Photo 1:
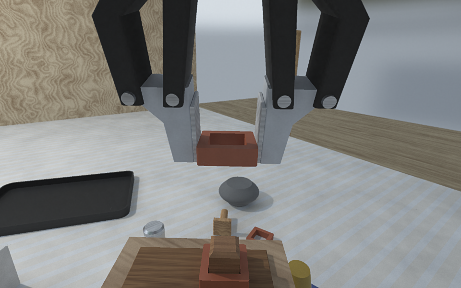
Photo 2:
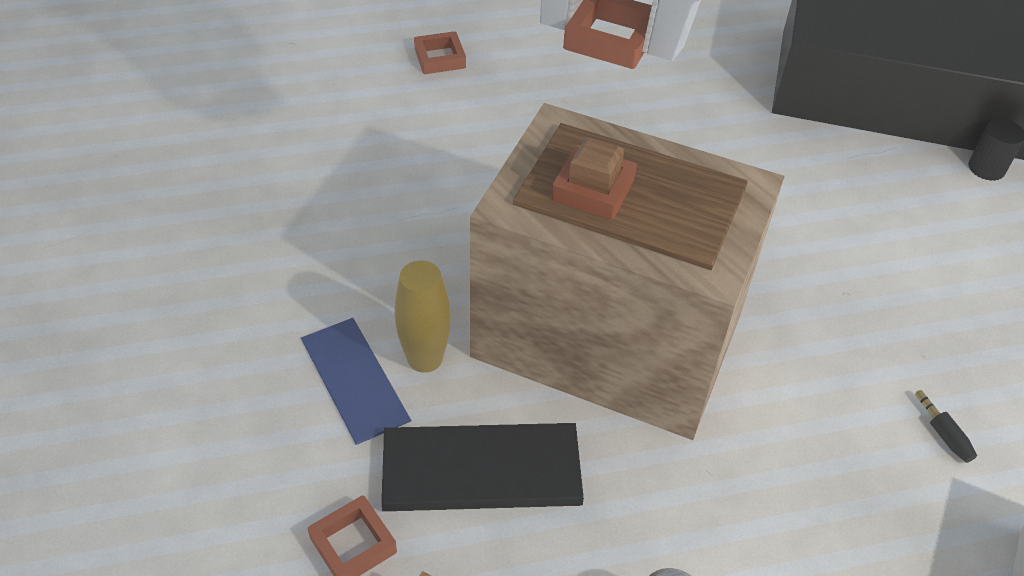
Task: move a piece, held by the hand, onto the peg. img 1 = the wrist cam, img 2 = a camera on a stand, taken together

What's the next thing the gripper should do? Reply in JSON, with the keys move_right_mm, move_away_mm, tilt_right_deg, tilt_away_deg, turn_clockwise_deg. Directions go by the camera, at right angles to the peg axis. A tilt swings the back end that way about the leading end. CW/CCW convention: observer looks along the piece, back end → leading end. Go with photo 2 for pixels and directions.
{"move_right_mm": 0.4, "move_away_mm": 0.1, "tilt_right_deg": 0, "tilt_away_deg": 0, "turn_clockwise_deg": 0}
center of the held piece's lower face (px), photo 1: [227, 155]
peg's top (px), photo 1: [224, 243]
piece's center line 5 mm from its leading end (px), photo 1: [227, 144]
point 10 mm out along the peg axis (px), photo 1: [225, 227]
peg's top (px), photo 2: [598, 151]
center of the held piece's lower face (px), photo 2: [611, 38]
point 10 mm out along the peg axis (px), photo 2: [600, 129]
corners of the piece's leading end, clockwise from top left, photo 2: [589, 8], [658, 28], [634, 70], [561, 49]
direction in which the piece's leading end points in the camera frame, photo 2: [-0.03, 0.64, 0.76]
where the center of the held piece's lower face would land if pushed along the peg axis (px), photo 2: [596, 151]
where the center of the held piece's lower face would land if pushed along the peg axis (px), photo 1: [225, 243]
